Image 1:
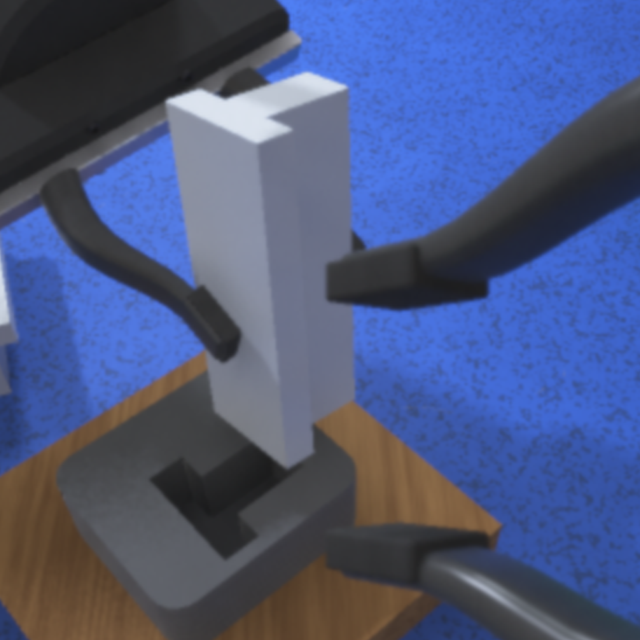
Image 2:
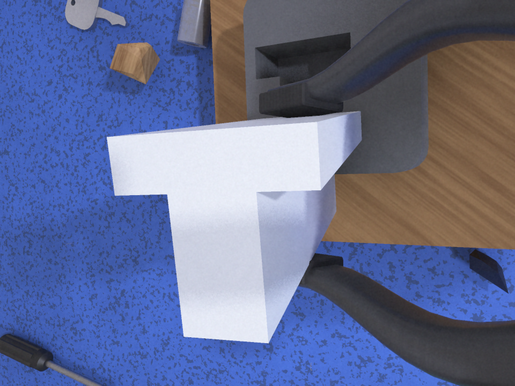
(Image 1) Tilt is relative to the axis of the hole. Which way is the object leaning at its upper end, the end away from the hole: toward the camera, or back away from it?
Back away from it

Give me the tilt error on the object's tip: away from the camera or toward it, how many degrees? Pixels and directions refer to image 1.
Toward the camera, 10.7°

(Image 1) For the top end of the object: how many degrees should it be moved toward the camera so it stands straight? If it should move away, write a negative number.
+10.7°

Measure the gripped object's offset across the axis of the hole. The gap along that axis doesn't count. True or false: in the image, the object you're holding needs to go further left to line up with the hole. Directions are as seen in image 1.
True

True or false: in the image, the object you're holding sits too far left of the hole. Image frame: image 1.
False

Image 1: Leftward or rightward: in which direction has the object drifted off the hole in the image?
Rightward

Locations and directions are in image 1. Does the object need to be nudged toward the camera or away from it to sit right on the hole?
Toward it
